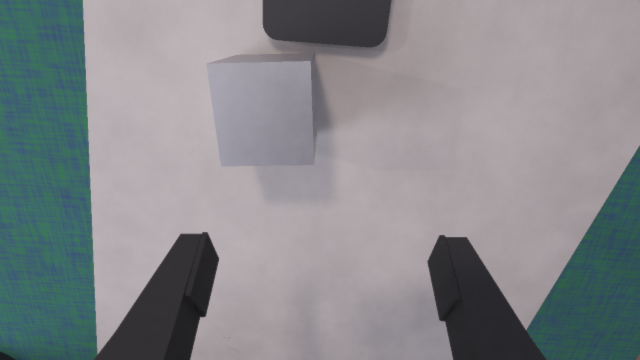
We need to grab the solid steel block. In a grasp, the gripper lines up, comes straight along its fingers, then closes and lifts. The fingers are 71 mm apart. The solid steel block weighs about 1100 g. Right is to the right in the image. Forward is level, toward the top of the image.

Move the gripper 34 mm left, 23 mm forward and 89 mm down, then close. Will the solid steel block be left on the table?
No

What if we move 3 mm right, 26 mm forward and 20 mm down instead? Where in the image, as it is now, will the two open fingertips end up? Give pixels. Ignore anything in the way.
(230, 151) and (434, 153)
